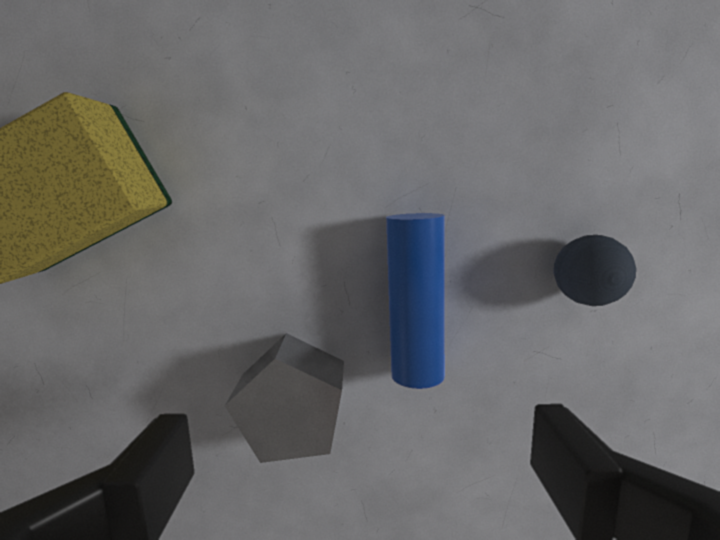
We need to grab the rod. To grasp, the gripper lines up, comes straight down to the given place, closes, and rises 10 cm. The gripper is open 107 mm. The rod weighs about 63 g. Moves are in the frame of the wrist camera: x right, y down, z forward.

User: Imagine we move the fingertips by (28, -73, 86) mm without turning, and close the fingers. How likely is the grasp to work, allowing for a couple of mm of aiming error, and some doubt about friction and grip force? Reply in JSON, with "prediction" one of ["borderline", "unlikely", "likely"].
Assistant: {"prediction": "borderline"}

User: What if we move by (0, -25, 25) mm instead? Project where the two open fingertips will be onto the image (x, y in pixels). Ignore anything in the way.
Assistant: (219, 348) and (503, 341)

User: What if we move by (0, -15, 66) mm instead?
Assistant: (249, 354) and (473, 348)

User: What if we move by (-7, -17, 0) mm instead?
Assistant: (170, 391) and (510, 382)
